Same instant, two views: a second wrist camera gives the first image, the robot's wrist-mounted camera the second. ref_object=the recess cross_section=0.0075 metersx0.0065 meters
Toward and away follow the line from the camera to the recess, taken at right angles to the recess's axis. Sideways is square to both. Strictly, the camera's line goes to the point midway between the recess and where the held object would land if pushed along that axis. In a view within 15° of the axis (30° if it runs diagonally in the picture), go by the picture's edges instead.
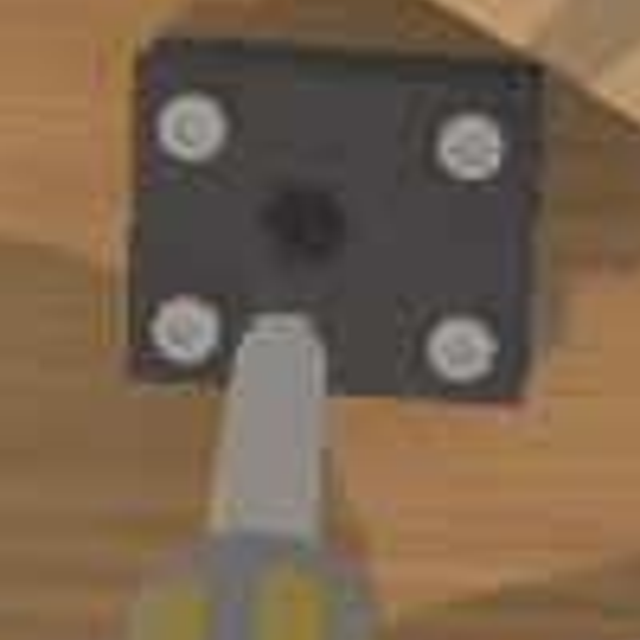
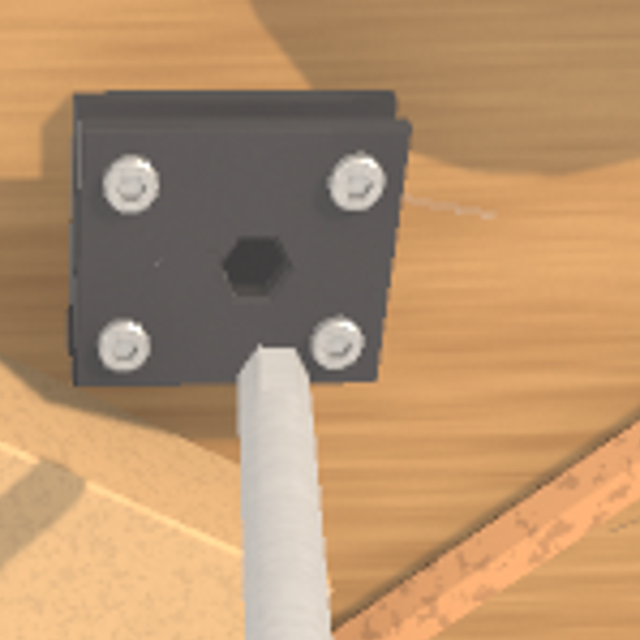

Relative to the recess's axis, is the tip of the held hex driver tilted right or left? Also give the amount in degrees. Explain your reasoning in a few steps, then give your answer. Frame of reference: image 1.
Tip at (281, 349)
50 mm back along its center line: (256, 591)
If it were straight, that would be at (159, 585)
The difference has a component of 87.6 px right
At about 16.34 px/mm, that's 87.6 / 16.34 = 5.4 mm
Its back end leans asin(5.4 / 50) = 6° that way, so its tip points left
Answer: 6° left
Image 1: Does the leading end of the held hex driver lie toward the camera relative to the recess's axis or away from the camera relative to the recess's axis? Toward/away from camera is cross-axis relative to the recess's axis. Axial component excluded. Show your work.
Image 1: tip at (281, 349), recess at (306, 225)
Image 2: tip at (273, 374), recess at (254, 270)
Let g be the gap along the axis, d the offset away from image 1's camera, and s the offset to the right in image 1
s ≈ 3.1 mm
In image 1 it looks 9.3 mm out along the axis: 0.29 g + 0.96 d - 0.02 s = 9.3
In image 2 it looks 9.9 mm out along the axis: 0.43 g - 0.61 d - 0.66 s = 9.9
Solving: g = 29.1 mm, d = 1.0 mm
Answer: Away
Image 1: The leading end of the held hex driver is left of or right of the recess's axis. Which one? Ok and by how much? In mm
3.1 mm right
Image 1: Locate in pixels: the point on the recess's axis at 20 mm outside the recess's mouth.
(271, 287)
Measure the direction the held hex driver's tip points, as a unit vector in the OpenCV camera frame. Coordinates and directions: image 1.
[-0.11, -0.24, 0.96]
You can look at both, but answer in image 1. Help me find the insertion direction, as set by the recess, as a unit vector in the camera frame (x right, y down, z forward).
[0.01, -0.24, 0.97]
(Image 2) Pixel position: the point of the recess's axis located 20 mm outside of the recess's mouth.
(280, 351)
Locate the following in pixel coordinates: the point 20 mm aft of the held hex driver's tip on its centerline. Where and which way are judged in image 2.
(278, 475)
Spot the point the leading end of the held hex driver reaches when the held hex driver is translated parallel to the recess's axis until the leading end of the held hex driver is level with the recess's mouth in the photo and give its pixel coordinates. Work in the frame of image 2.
(234, 250)
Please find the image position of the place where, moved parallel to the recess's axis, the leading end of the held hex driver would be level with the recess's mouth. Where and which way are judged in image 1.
(332, 252)
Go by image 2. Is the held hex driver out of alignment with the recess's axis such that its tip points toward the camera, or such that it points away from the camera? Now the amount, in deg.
3° away
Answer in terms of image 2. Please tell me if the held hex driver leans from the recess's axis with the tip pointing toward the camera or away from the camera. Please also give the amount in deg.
3° away
